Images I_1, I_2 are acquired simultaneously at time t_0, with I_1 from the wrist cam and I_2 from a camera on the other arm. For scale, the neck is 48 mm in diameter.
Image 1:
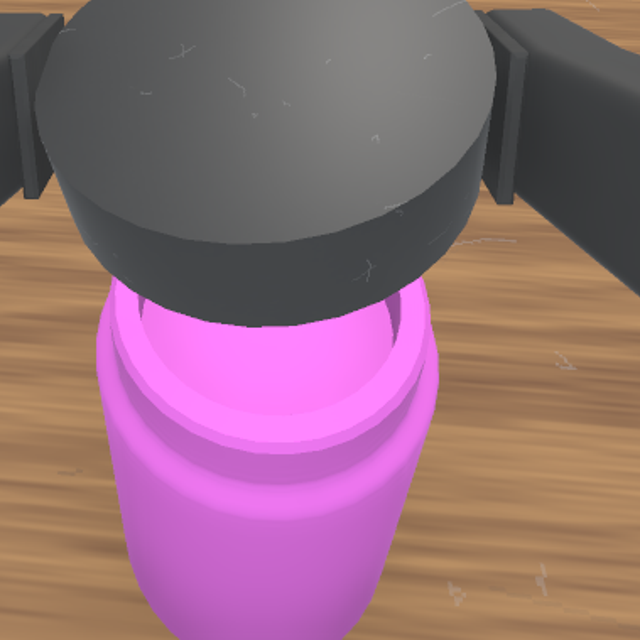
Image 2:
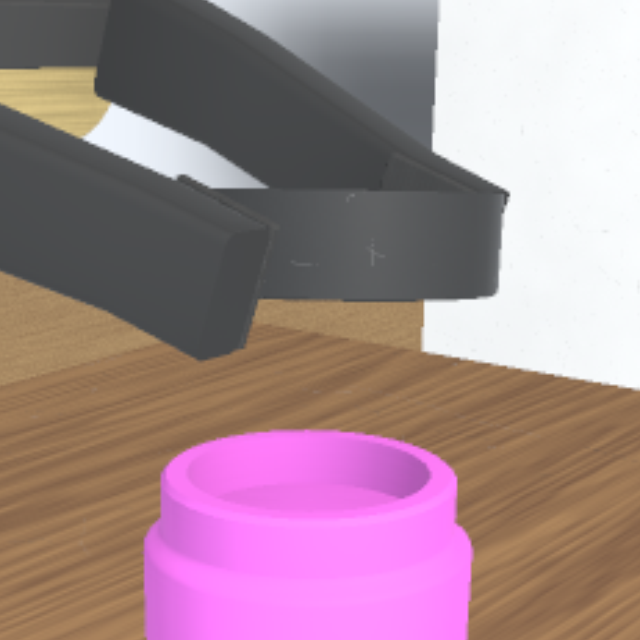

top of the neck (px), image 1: (268, 285)
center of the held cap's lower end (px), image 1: (266, 137)
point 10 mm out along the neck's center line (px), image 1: (270, 241)
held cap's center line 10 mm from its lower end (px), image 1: (259, 80)
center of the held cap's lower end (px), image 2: (323, 289)
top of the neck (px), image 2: (308, 470)
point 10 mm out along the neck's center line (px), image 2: (309, 410)
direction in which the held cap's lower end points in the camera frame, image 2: [-0.02, 0.96, 0.29]
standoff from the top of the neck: 28.9 mm
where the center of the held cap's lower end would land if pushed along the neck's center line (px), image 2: (319, 470)
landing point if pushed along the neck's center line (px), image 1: (259, 277)
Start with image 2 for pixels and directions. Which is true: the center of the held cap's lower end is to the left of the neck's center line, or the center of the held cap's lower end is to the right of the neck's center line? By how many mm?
1.8 mm right
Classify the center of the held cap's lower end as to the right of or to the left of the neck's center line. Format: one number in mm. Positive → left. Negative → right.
-1.8
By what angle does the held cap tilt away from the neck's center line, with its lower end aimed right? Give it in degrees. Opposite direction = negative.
-1
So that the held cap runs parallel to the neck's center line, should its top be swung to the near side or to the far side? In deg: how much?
8 deg to the near side
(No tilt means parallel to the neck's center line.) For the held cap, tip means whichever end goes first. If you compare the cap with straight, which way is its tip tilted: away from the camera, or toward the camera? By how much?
Toward the camera, 8 degrees
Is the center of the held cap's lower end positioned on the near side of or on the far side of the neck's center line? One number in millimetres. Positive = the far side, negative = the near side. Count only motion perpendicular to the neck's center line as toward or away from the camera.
0.3
